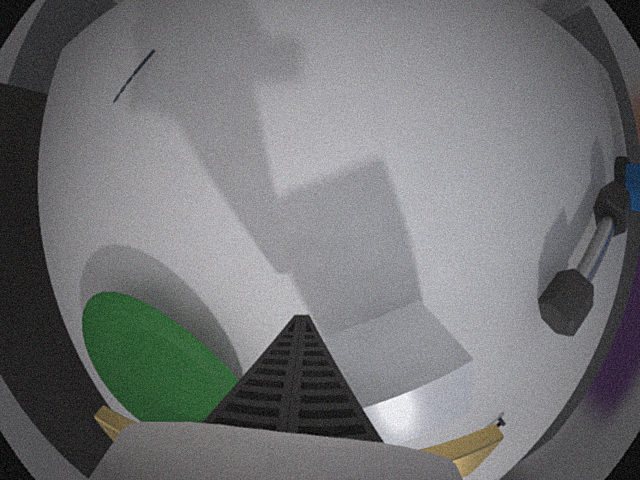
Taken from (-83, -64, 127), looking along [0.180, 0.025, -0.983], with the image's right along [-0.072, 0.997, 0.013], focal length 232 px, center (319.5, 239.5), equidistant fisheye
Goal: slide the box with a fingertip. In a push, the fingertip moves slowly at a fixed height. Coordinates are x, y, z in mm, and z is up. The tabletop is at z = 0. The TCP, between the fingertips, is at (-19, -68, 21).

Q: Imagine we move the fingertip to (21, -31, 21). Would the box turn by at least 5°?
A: Yes.
